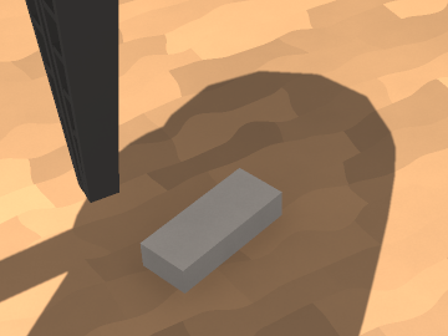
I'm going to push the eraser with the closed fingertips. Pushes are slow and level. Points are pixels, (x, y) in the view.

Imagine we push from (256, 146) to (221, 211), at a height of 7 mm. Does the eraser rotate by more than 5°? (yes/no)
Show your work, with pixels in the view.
In the view, it goes mostly down.
The center of mass is at (213, 228).
The push's line passes through the center of mass.
Pushing down, through the center of mass, slides it with almost no turn.
Answer: no
